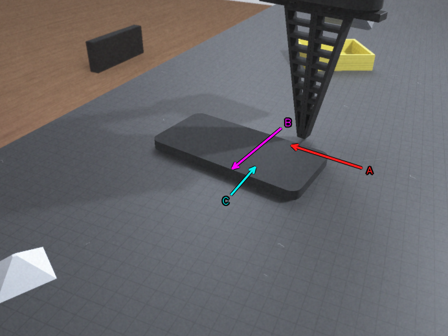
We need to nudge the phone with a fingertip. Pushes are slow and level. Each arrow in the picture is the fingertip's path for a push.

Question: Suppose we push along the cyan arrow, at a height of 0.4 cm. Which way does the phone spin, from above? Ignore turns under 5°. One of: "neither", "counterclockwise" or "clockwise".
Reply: counterclockwise
